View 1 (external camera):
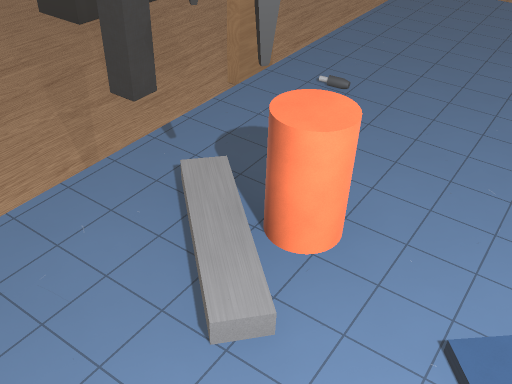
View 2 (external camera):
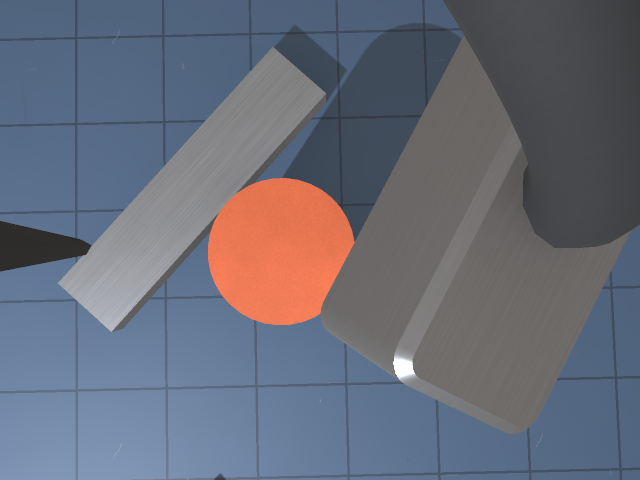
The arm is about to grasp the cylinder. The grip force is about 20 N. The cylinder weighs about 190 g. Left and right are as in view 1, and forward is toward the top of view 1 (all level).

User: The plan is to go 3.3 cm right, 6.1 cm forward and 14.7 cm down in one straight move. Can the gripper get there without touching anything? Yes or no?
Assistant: No
